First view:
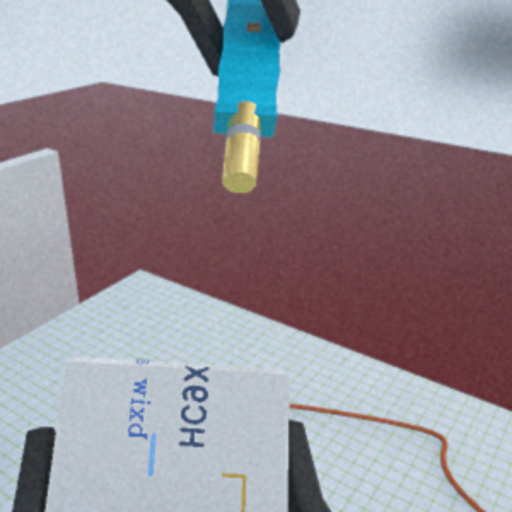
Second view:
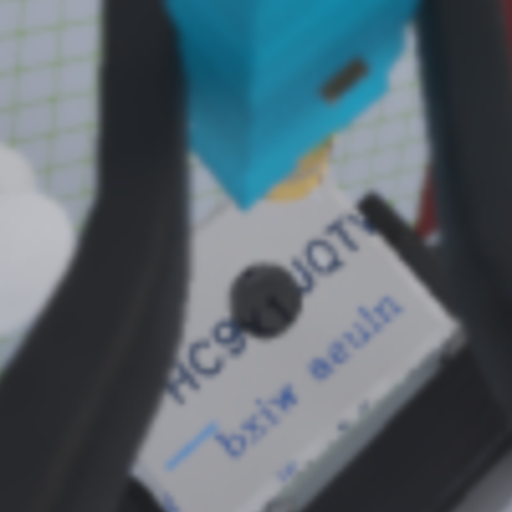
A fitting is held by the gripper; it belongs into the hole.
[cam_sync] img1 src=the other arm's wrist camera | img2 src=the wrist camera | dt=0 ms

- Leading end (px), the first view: (239, 183)
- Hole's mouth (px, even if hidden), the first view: (198, 389)
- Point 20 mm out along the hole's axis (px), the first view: (204, 300)
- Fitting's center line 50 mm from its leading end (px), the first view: (253, 17)
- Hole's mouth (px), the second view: (264, 300)
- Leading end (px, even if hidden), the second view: (281, 157)
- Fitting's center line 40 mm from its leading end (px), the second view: (300, 39)
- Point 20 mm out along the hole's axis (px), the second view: (260, 280)
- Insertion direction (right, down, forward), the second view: [-0.02, 0.35, 0.94]
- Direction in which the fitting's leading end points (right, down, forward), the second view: [-0.06, 0.35, 0.93]
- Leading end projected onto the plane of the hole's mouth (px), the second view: (286, 240)
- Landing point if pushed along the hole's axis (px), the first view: (229, 396)
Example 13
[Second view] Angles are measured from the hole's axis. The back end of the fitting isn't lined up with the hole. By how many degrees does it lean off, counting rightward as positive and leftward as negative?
+2.4°
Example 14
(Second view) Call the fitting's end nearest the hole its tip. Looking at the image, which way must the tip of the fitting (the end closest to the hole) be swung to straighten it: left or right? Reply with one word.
right
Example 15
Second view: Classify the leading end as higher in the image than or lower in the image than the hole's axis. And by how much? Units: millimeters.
Higher, 6.9 mm
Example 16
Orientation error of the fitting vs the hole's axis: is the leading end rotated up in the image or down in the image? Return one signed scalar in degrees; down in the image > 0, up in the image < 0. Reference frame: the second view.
0.2
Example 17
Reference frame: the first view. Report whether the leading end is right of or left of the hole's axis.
Right
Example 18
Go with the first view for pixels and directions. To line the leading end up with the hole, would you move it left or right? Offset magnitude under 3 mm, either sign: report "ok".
Left
